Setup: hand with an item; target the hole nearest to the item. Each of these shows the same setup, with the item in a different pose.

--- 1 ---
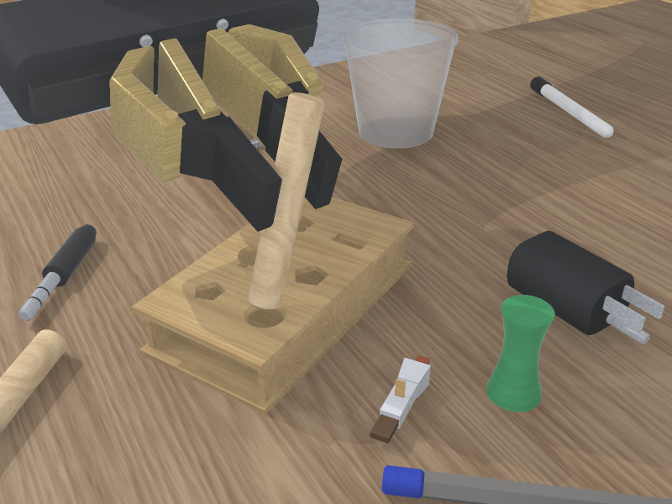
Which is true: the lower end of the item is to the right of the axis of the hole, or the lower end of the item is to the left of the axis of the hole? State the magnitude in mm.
Left, 0.2 mm
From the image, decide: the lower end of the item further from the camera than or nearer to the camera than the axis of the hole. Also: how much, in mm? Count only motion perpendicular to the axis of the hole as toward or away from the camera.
Further, 0.2 mm

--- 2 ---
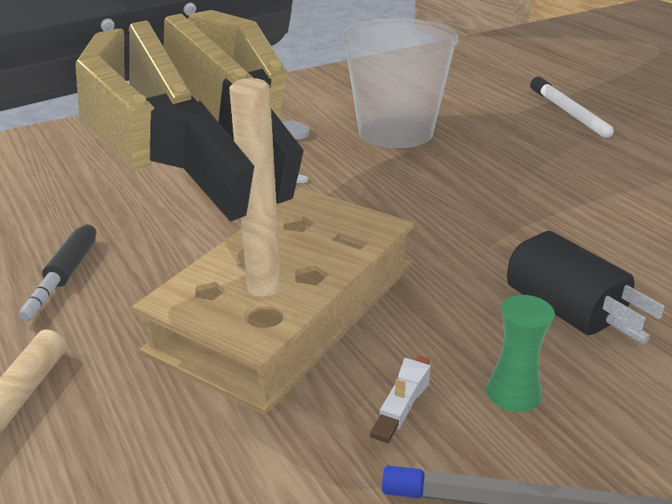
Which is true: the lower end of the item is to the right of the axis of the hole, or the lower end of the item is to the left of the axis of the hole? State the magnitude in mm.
Right, 0.3 mm
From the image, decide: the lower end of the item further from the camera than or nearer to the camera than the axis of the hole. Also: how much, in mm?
Nearer, 0.2 mm
